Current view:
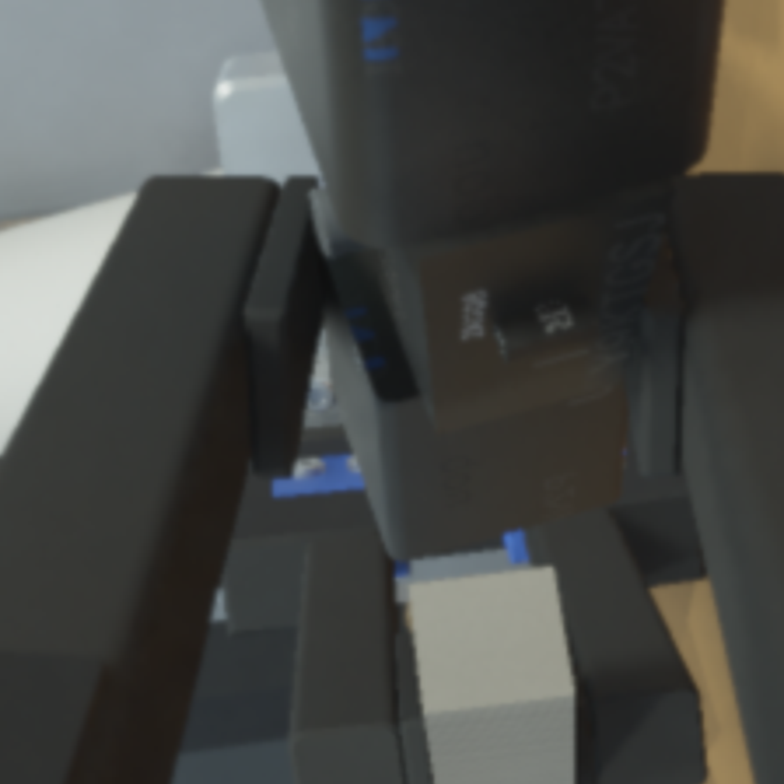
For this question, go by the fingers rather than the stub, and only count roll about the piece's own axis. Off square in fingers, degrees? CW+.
-18°
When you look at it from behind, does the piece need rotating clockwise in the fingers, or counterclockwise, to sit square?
clockwise
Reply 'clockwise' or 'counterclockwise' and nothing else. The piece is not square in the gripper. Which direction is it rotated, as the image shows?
counterclockwise
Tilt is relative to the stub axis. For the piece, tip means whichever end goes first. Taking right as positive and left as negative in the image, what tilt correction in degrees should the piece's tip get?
2°
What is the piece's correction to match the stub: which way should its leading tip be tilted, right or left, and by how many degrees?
Right, 2 degrees
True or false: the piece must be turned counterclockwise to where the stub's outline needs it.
False
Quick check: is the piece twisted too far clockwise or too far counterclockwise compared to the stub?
counterclockwise
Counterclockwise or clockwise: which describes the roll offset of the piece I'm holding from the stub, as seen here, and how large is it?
Counterclockwise, 11°.
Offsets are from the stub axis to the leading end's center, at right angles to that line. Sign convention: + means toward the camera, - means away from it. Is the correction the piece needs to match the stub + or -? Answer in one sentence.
The correction is +.
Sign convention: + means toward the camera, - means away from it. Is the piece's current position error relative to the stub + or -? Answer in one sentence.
The error is -.
